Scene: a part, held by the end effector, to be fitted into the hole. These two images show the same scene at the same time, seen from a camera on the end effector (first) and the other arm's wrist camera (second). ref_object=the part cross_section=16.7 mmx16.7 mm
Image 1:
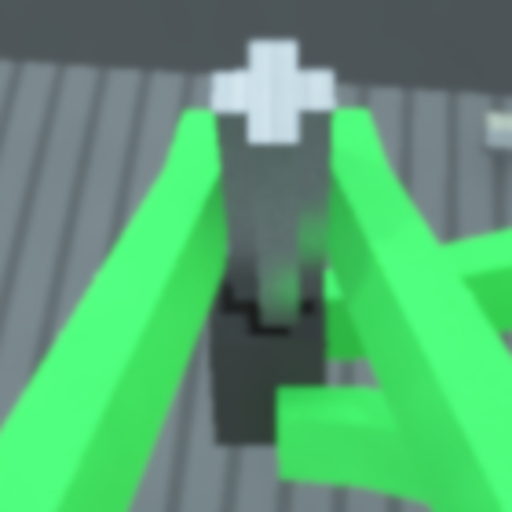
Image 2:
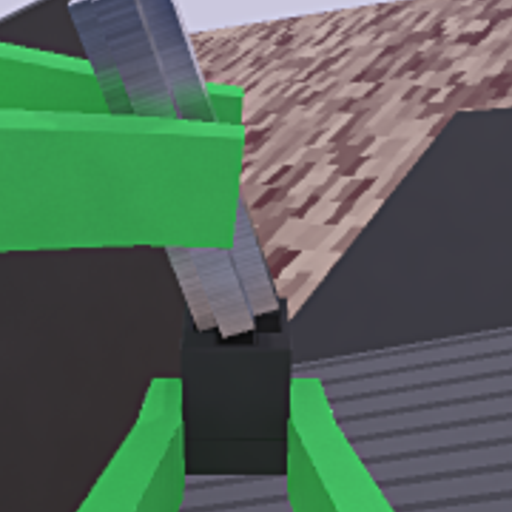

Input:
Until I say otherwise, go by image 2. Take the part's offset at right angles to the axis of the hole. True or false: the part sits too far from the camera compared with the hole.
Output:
False

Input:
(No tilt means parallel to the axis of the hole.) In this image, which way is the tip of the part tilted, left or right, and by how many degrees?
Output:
Right, 18.4 degrees

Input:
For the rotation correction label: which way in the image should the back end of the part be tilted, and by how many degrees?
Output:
Right, 18.4°

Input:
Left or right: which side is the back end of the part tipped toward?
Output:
Left
